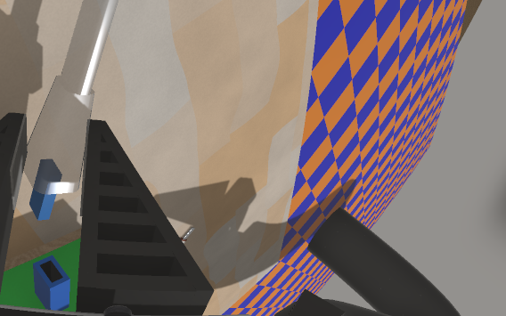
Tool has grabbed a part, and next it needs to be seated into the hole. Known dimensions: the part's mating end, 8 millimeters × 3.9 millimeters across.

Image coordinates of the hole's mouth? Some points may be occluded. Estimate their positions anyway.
[51, 271]
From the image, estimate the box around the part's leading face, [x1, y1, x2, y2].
[28, 203, 48, 220]
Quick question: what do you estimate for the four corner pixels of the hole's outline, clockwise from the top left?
[39, 265], [50, 260], [63, 277], [51, 282]
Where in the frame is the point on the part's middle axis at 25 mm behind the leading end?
[56, 149]
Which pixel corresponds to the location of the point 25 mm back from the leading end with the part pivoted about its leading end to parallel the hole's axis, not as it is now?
[37, 155]
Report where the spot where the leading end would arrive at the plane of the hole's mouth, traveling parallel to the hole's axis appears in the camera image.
[40, 256]
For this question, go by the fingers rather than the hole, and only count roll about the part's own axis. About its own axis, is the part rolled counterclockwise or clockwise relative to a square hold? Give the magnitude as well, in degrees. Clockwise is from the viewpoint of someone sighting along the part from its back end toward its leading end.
28 deg counterclockwise
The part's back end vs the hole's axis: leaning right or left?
Right
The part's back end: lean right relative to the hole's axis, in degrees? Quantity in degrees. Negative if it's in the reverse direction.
13
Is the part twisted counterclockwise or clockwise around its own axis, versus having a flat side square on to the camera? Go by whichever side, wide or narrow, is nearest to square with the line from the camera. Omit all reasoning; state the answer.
Counterclockwise
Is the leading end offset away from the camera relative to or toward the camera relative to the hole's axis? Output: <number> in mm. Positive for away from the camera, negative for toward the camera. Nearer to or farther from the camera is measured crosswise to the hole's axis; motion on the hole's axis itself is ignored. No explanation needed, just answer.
6
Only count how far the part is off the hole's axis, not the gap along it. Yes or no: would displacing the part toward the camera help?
Yes
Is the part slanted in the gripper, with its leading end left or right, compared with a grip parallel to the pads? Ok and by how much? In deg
12 deg left
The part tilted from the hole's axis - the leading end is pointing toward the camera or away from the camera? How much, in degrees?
9 deg toward
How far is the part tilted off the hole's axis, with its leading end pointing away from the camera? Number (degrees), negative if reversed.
-9
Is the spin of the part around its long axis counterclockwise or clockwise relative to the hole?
Clockwise
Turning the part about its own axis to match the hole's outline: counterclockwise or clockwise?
Counterclockwise
